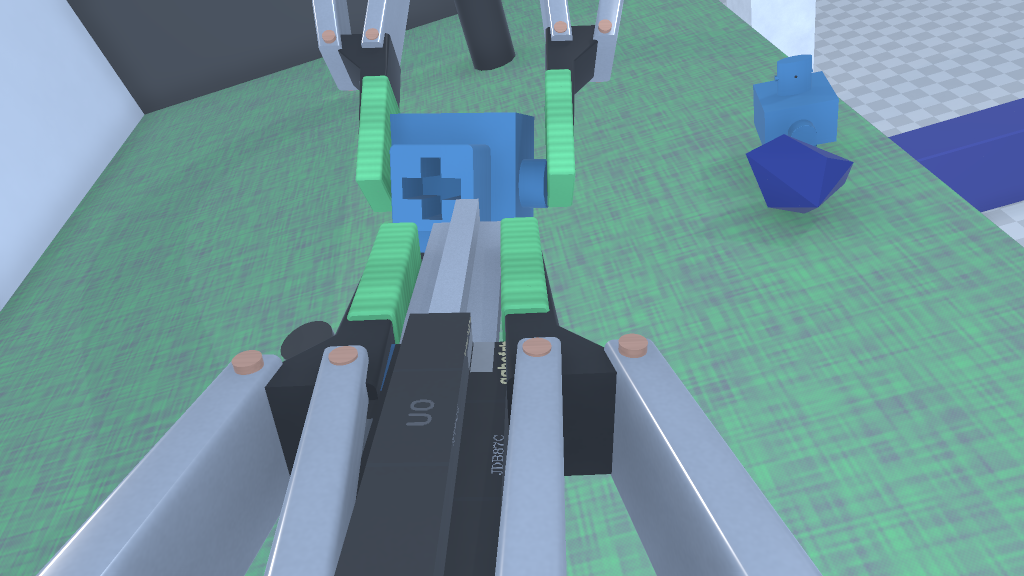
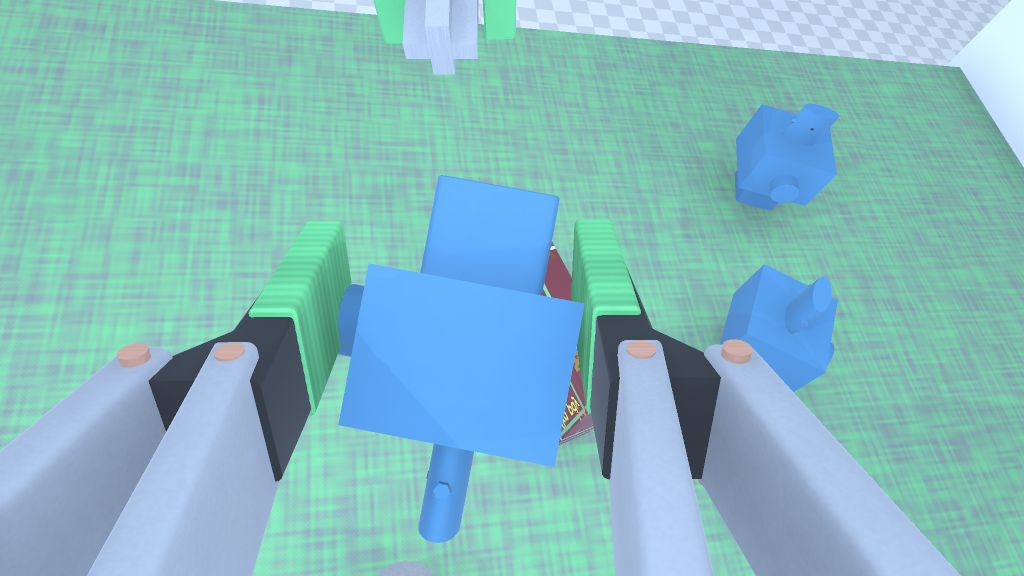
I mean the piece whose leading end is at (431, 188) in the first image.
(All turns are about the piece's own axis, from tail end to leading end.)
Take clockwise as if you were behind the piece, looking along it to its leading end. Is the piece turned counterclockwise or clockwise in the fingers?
Counterclockwise

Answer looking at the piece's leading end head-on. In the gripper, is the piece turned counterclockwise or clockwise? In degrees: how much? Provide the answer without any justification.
Clockwise, 2 deg
